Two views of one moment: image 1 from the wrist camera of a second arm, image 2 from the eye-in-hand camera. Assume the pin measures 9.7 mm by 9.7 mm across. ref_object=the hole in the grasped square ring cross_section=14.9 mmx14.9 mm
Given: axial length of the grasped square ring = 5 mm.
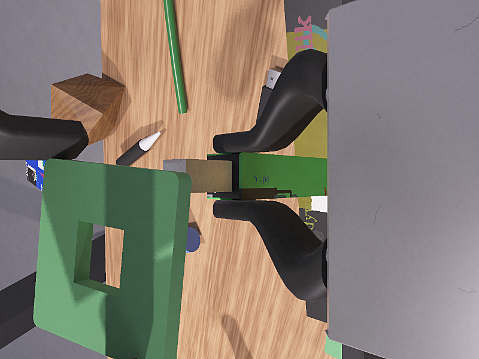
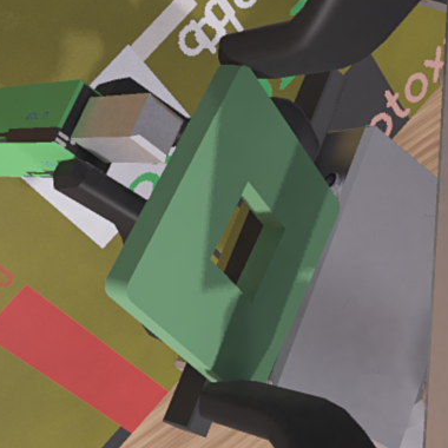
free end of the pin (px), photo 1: (171, 175)
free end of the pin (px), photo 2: (160, 128)
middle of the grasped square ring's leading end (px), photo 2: (227, 239)
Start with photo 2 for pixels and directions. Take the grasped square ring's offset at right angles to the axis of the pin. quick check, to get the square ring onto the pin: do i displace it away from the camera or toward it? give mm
away from the camera, 4 mm
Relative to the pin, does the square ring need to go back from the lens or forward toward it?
Back from the lens, 4 mm.
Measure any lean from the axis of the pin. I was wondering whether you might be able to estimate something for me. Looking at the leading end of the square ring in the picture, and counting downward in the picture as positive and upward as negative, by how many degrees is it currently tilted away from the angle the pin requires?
-4.0°
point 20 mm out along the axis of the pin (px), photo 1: (110, 175)
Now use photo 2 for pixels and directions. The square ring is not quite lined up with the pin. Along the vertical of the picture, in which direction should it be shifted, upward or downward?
Upward
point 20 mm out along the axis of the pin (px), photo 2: (233, 126)
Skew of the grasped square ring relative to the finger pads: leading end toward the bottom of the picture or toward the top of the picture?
up
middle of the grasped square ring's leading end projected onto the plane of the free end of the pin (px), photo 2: (143, 230)
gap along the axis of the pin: 23 mm
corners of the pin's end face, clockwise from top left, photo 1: (162, 163), (180, 162), (180, 189), (162, 188)
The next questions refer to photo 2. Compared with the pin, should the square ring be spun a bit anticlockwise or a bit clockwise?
anticlockwise
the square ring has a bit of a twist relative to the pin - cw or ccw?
cw
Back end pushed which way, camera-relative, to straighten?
Toward the camera.
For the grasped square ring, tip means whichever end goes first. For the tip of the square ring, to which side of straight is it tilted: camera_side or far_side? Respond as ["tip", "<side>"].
["tip", "camera_side"]
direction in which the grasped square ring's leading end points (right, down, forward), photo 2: [-0.80, -0.13, 0.58]
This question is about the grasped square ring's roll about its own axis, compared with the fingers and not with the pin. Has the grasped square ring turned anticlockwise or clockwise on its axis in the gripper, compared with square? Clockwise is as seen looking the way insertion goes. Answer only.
clockwise
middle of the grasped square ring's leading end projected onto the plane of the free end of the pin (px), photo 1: (185, 243)
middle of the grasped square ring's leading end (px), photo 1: (113, 254)
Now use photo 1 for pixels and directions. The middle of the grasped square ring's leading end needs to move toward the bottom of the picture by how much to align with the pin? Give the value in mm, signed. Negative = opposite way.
-19
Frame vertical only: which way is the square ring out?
Toward the bottom
